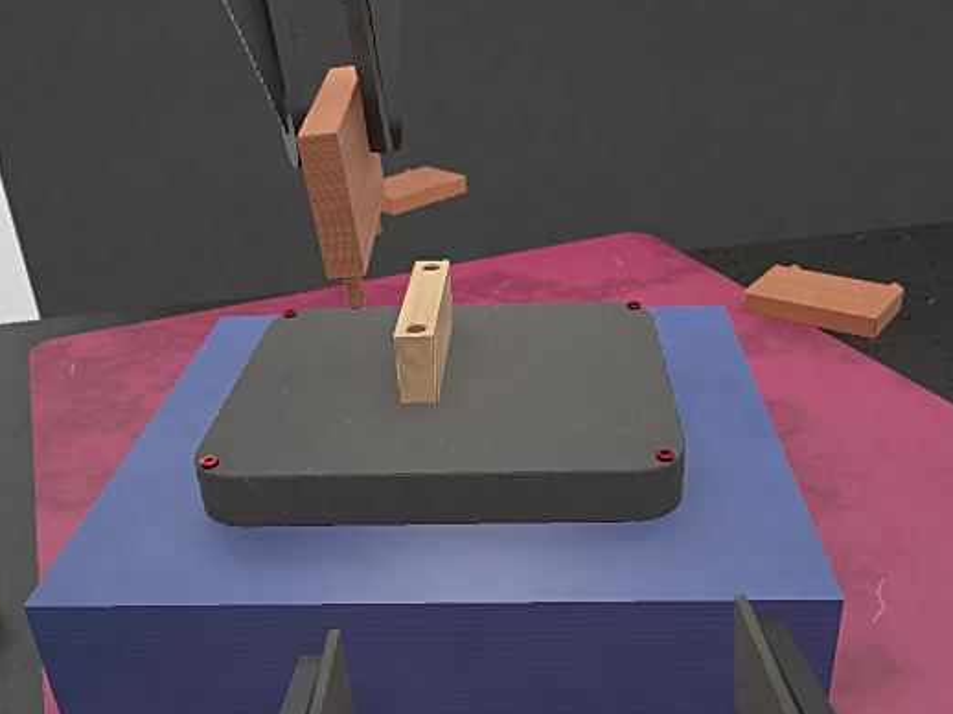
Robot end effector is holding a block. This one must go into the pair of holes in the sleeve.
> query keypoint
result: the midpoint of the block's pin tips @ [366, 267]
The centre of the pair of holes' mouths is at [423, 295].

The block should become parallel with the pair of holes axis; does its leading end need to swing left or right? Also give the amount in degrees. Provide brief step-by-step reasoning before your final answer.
Leading end at [366, 267]
30 mm back along its center line: [344, 157]
If it were straight, that would be at [354, 153]
The difference has a component of 9.6 px left
At about 4.07 px/mm, that's 9.6 / 4.07 = 2.4 mm
Its rear end leans asin(2.4 / 30) = 5° that way, so its leading end points right
Answer: Left, 5 degrees
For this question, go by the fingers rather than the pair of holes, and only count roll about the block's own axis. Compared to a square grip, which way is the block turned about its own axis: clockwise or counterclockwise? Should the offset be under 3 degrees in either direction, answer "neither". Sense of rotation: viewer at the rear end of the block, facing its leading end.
Clockwise
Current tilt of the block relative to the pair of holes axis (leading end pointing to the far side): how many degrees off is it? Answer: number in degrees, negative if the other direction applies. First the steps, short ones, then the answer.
Leading end at [366, 267]
30 mm back along its center line: [344, 157]
If it were straight, that would be at [354, 153]
The difference has a component of 2.4 px to the near side
At about 1.02 px/mm, that's 2.4 / 1.02 = 2.4 mm
Its rear end leans asin(2.4 / 30) = 5° that way, so its leading end points to the far side
Answer: +5
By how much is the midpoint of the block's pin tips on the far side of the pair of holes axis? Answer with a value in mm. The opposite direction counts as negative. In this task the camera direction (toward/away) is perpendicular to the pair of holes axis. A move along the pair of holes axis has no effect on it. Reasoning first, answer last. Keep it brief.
Leading end at [366, 267], pair of holes at [423, 295]
Gap along the axis ≈ 8.2 mm
Pushed straight in, it lands at [369, 296]
Its miss has a component of 3.5 px to the far side
Scale that way ≈ 1.41 px/mm
Offset = 3.5 / 1.41 = 2.5 mm
Answer: +2.5
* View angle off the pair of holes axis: 68 degrees
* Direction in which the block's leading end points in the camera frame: [0.11, 0.82, 0.56]
